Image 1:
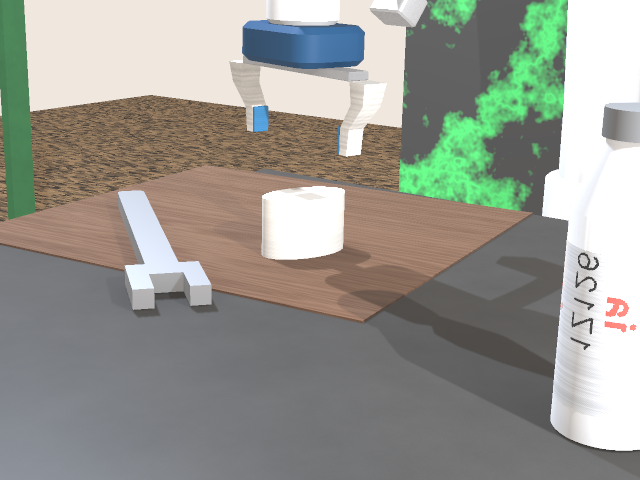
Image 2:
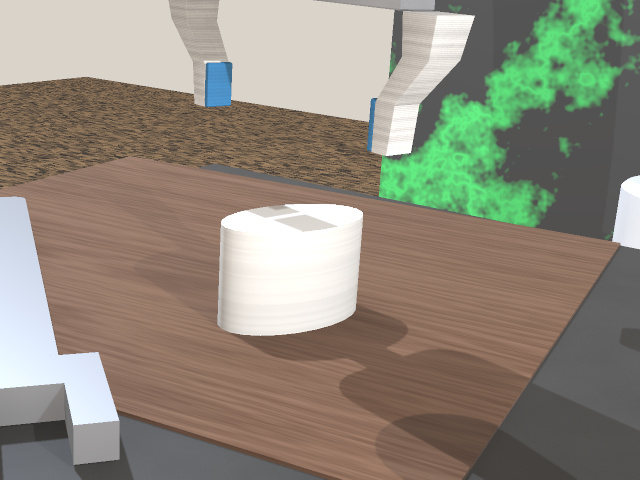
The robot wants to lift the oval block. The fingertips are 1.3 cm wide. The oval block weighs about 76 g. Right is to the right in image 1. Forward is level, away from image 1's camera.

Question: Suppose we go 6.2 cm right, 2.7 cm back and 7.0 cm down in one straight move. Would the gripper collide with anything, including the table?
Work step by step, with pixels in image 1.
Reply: Path of the gripper's tip: (300, 141) to (386, 248)
Height above the table: 8.1 cm to 1.1 cm
After 5.4 cm, a finger hits the oval block at (300, 187).
Answer: Yes.
